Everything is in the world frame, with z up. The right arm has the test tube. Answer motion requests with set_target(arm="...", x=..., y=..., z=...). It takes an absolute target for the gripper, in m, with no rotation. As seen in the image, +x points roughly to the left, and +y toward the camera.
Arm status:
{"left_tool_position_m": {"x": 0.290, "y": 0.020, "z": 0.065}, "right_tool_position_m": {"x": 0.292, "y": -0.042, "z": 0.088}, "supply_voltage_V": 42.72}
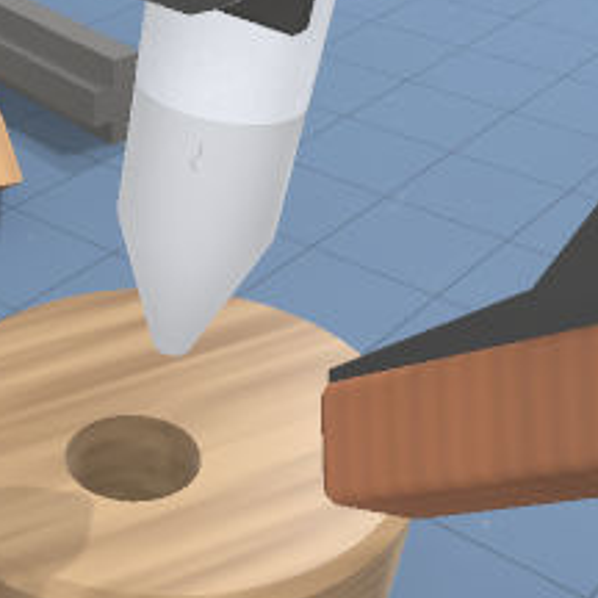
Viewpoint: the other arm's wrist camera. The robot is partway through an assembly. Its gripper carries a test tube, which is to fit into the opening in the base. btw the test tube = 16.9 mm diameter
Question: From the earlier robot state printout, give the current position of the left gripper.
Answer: {"x": 0.290, "y": 0.020, "z": 0.065}
